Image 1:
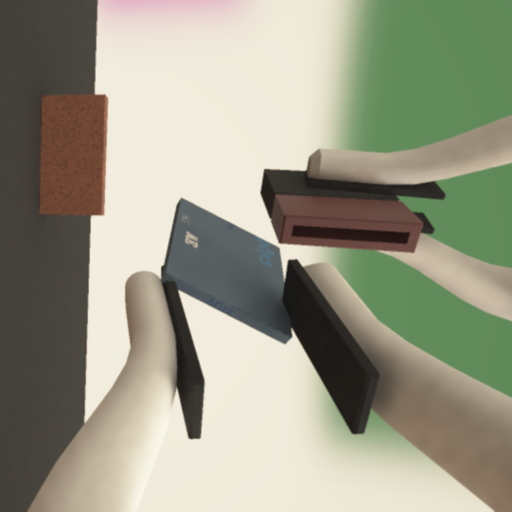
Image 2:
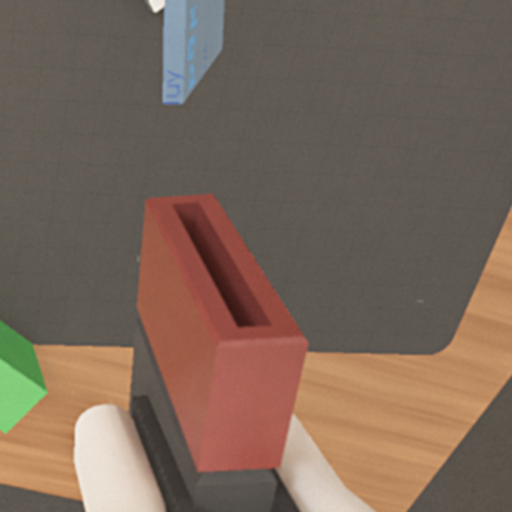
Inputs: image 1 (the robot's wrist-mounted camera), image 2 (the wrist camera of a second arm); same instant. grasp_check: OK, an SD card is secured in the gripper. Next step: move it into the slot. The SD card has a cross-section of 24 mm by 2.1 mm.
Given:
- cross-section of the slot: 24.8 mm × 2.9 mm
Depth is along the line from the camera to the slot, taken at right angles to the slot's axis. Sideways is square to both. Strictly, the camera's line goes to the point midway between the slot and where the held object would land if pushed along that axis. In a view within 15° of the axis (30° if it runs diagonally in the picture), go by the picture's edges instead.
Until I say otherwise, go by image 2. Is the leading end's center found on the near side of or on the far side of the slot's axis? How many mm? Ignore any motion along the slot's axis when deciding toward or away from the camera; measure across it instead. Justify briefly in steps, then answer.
Image 2: leading end at (194, 75), slot at (215, 257)
Image 1: leading end at (227, 225), slot at (349, 234)
Let g be the gap along the axis, d the offset away from image 2's camera, and s the offset to the right in image 2
s ≈ -4.2 mm
In image 2 it looks 20.2 mm out along the axis: 0.89 g + 0.46 d + 0.01 s = 20.2
In image 1 it looks -13.9 mm out along the axis: 0.48 g - 0.72 d - 0.5 s = -13.9
Solving: g = 8.4 mm, d = 27.8 mm
Answer: far side, 27.8 mm

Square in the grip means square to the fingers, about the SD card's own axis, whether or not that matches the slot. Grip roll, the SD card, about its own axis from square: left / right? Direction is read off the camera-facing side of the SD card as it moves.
left

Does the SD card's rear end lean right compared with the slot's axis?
no

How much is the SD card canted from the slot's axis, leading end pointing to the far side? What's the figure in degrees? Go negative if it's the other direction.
-3

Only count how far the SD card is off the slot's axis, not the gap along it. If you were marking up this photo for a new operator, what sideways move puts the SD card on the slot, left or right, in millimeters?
Right, 4.2 mm

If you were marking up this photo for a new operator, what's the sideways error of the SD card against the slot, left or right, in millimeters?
Left, 4.2 mm

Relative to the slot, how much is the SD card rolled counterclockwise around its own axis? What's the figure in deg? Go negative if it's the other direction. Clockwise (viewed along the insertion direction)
-24
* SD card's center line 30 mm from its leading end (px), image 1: (226, 302)
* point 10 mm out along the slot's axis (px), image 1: (362, 254)
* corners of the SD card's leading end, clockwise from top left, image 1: (181, 196), (279, 247), (274, 254), (176, 204)
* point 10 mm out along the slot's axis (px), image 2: (230, 154)
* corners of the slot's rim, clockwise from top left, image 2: (171, 203), (198, 202), (272, 325), (237, 327)
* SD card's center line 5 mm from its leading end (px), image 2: (196, 28)
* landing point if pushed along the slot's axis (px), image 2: (187, 147)
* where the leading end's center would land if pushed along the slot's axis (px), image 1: (225, 211)
